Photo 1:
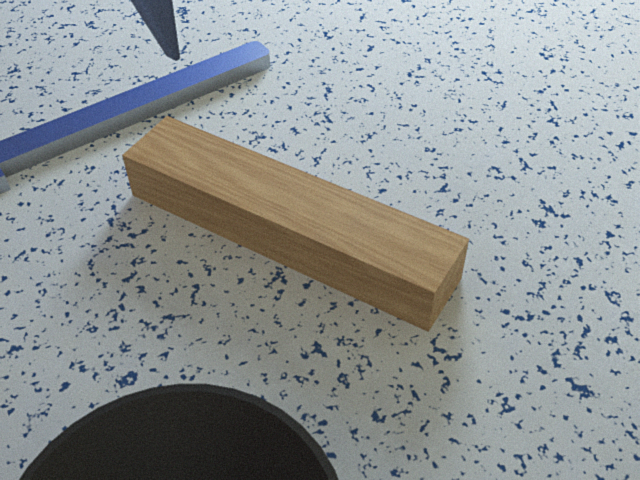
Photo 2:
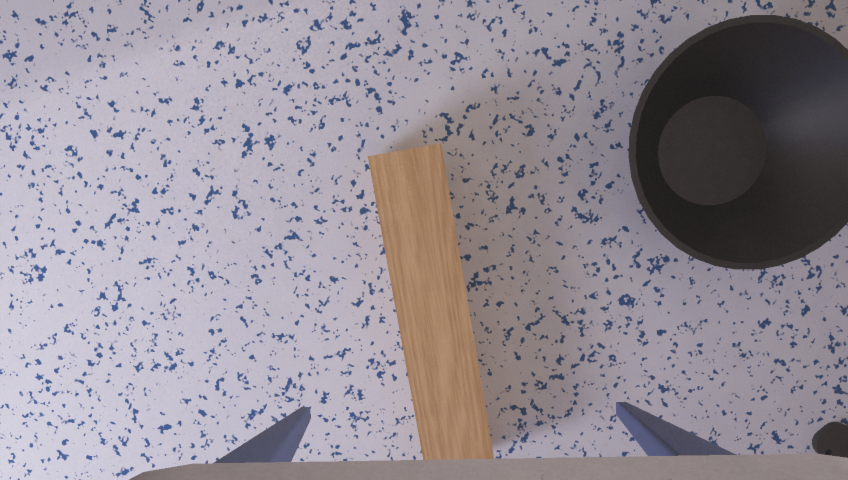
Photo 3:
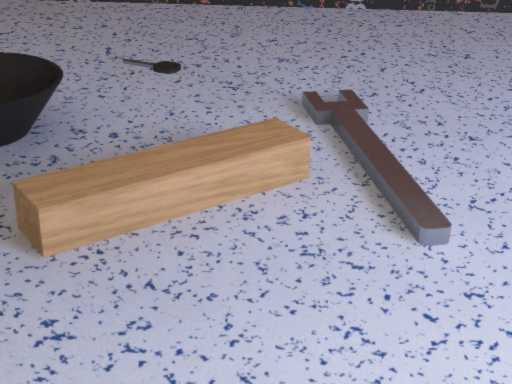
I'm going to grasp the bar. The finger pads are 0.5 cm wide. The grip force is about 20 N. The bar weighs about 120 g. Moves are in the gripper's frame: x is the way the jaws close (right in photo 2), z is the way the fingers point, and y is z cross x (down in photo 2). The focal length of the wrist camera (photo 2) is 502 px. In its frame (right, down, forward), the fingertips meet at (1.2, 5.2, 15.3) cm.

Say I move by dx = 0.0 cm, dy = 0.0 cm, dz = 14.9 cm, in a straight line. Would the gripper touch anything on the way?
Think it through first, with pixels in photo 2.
Path of the gripper's tip: (462, 410) to (444, 301)
Height above the table: 14.0 cm to -0.9 cm
After 14.1 cm, a finger hits the table at (525, 300).
Answer: Yes

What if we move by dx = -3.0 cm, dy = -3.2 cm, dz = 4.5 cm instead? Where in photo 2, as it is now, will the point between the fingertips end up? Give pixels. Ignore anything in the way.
(377, 281)
